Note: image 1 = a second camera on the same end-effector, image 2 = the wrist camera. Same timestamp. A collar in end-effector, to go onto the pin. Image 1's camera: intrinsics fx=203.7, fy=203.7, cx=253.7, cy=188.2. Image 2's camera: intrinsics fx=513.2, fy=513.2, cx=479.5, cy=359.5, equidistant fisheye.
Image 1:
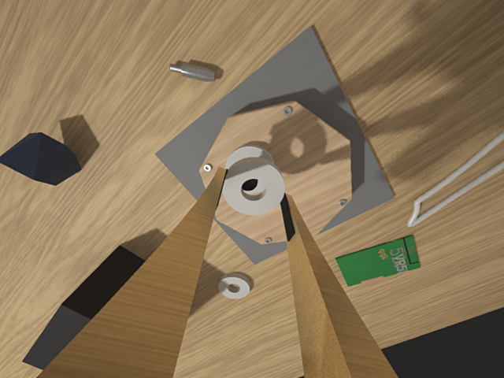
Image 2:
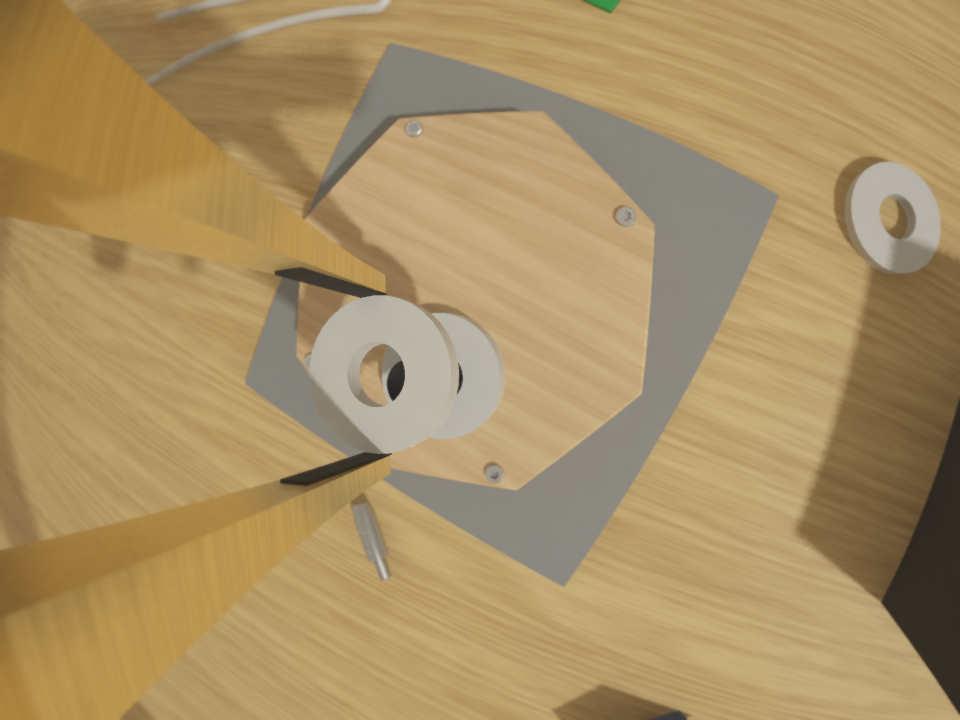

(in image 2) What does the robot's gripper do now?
Swing the collar's rear end 5° toward the bottom of the picture and 4° further from the camera, pivoting on its leading end. Shift the collar 4.8 mm toward the bottom of the picture and 2.2 mm nearer to the camera. Then slide it straight on.
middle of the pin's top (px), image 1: (247,181)
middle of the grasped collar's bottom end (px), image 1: (253,185)
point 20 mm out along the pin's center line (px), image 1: (244,193)
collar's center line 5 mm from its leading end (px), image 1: (253,188)
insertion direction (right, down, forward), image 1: [0.07, -0.43, 0.90]
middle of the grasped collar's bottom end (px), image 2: (386,374)
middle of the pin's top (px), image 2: (410,385)
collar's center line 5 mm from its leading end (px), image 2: (378,374)
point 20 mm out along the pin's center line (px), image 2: (377,395)
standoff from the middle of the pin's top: 8.1 mm
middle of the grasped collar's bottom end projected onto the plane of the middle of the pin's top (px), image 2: (399,371)
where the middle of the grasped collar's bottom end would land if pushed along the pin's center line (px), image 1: (254,180)
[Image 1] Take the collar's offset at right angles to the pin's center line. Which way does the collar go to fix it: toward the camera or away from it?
Away from the camera, 2.1 mm.
